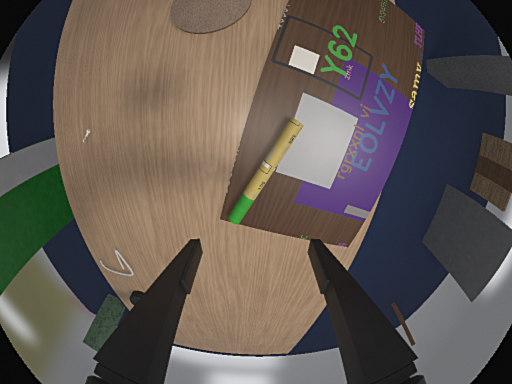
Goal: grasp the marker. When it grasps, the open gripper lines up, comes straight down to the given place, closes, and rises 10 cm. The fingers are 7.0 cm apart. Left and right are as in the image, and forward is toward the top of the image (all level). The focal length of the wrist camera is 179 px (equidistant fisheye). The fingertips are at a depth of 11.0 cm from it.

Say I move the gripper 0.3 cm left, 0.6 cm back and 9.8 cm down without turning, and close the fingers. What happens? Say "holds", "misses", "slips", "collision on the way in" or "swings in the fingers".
slips

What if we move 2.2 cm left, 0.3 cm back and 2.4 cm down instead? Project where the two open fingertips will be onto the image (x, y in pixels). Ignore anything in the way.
[183, 226] and [272, 228]

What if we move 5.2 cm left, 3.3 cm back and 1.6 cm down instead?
[158, 256] and [234, 262]

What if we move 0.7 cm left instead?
[191, 244] and [297, 246]

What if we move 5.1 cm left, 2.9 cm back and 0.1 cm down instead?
[151, 265] and [233, 273]
